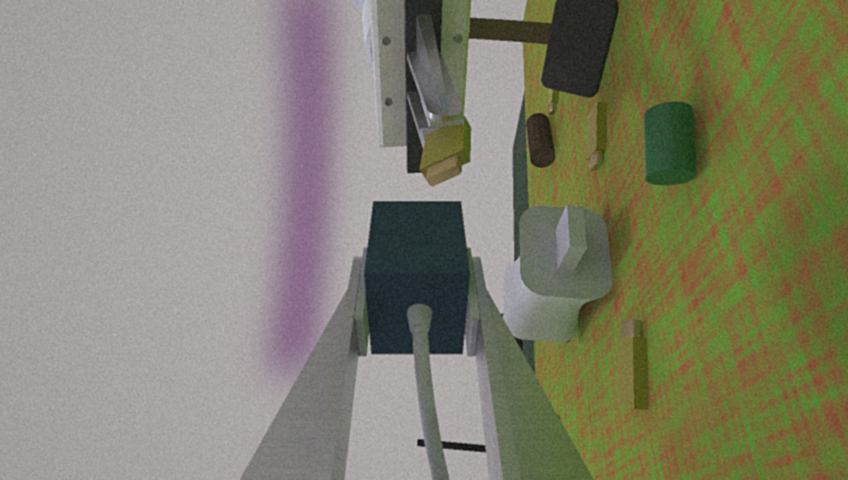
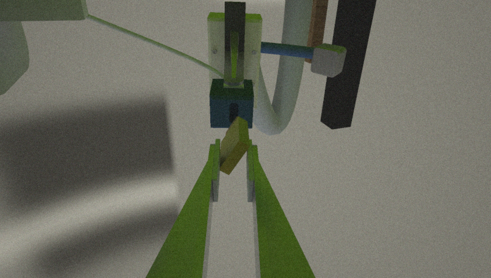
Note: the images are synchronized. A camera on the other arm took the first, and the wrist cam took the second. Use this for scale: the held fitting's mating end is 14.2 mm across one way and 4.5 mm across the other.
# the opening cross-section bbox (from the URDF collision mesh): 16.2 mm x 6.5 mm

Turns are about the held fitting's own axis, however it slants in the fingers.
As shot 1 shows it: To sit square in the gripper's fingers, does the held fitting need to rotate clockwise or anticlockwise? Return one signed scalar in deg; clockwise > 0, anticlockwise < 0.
30.7
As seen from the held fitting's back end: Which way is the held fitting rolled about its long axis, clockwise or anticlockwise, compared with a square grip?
Clockwise
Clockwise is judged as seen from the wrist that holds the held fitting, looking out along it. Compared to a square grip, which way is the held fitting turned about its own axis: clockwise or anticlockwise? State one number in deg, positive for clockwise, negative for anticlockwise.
30.7
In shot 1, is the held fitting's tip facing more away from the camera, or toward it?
Toward
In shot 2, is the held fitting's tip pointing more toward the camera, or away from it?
Away
